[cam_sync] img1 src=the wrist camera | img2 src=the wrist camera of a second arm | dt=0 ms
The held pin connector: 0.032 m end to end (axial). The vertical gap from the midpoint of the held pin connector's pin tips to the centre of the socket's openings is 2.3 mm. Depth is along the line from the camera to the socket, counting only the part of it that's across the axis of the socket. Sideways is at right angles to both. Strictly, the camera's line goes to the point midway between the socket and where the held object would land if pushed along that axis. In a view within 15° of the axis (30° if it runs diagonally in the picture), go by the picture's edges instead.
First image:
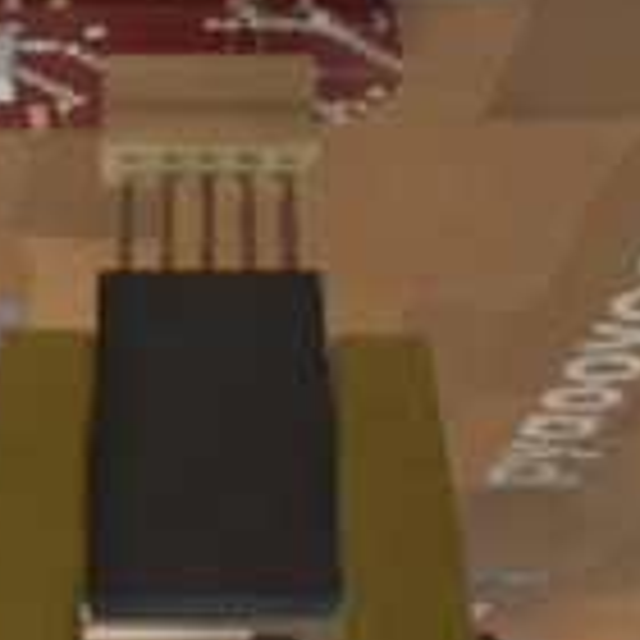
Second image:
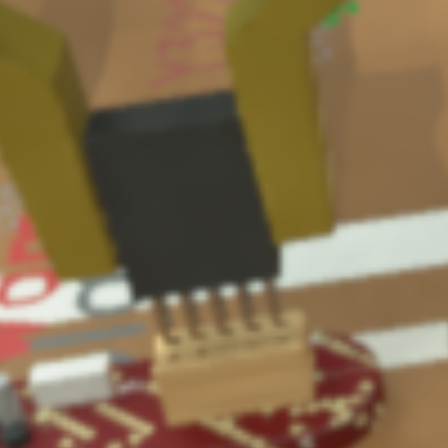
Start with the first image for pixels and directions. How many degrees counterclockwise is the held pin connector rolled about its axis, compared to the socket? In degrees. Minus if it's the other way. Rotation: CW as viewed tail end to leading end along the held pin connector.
0.0

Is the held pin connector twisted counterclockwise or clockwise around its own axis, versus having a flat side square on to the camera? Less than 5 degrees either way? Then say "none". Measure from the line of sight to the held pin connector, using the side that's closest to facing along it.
none

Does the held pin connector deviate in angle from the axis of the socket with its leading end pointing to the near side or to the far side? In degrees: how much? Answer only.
0.1 degrees to the near side
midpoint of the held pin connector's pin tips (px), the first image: (207, 194)
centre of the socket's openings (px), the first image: (209, 169)
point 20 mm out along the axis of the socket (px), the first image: (212, 407)
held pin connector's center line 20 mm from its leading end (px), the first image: (210, 438)
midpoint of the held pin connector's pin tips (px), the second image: (223, 325)
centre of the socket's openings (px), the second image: (228, 339)
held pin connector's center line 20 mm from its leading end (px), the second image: (187, 195)
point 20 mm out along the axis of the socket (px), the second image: (193, 210)
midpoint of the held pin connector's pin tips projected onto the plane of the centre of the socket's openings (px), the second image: (227, 339)
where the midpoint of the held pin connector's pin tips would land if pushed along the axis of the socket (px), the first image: (206, 169)
